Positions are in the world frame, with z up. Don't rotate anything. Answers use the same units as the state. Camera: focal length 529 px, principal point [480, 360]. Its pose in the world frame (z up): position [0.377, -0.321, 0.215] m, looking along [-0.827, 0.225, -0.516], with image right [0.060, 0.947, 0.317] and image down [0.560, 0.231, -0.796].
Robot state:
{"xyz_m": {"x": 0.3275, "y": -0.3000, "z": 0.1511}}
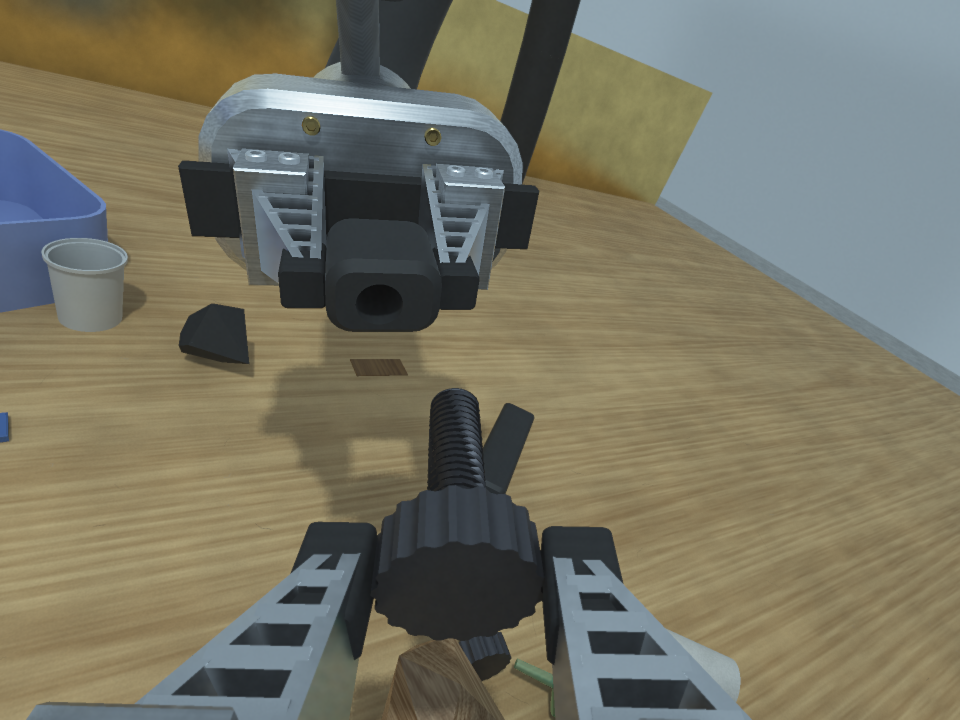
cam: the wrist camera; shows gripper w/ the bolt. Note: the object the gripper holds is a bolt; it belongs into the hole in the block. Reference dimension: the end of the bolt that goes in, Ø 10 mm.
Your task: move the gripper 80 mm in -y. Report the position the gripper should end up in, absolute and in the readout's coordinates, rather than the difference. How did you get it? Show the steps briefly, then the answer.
Now at {"x": 0.3275, "y": -0.3000, "z": 0.1511}
Move by {"x": 0.0000, "y": -0.0800, "z": 0.0000}
x: 0.3275 + 0.0000 = 0.3275
y: -0.3000 - 0.0800 = -0.3800
z: 0.1511 + 0.0000 = 0.1511
=> {"x": 0.3275, "y": -0.3800, "z": 0.1511}
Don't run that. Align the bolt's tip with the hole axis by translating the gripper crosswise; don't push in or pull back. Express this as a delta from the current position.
{"x": 0.0024, "y": -0.0145, "z": 0.0051}
